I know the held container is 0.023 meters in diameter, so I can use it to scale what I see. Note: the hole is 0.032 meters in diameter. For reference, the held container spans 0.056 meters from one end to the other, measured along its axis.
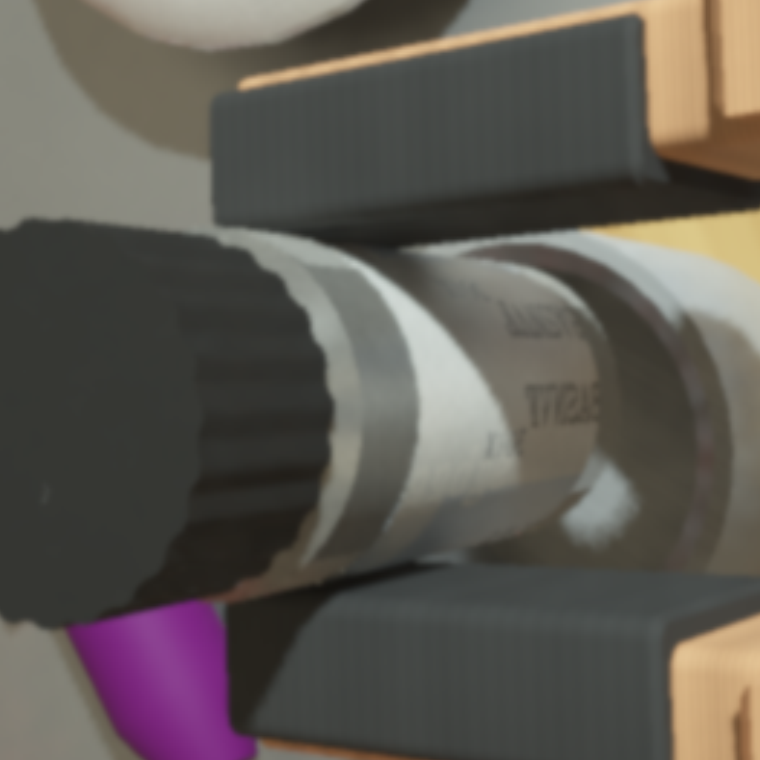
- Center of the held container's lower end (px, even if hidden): (504, 399)
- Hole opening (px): (513, 450)
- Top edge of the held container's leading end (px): (495, 289)
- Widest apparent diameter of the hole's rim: 370 px
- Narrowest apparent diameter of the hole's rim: 331 px
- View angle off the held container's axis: 26.3 degrees
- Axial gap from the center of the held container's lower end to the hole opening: 1.3 mm
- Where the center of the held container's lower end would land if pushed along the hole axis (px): (510, 398)
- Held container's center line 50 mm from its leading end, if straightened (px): (110, 417)
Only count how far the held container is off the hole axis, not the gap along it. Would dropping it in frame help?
Yes
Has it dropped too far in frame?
No
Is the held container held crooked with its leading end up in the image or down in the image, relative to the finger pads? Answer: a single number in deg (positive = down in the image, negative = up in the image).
-0.1
